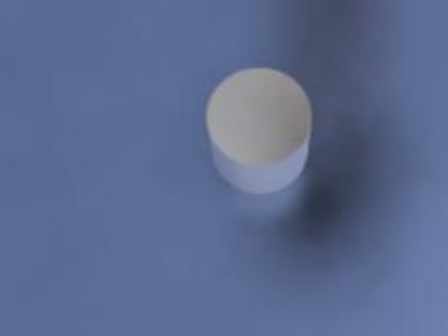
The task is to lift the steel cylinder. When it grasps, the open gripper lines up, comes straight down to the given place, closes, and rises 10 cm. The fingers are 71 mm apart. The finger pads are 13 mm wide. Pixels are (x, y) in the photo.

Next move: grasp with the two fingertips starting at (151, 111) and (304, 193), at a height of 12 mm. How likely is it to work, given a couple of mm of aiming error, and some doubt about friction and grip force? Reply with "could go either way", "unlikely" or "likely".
could go either way
